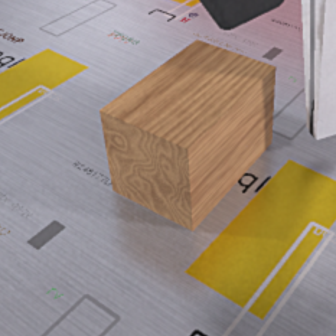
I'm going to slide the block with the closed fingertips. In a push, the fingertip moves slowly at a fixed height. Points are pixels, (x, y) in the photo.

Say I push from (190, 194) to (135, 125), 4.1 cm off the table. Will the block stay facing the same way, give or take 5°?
No.

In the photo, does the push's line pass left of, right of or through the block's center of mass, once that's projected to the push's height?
Left of it

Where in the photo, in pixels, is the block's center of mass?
(194, 128)
